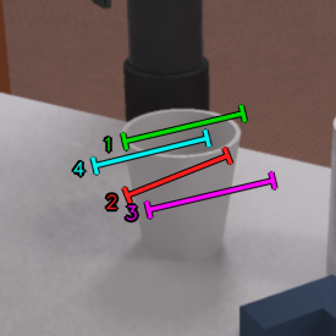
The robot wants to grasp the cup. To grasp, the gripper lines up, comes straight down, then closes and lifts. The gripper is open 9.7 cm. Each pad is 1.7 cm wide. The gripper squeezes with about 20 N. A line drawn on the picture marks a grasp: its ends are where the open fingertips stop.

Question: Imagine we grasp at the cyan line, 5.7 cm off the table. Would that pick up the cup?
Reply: No.
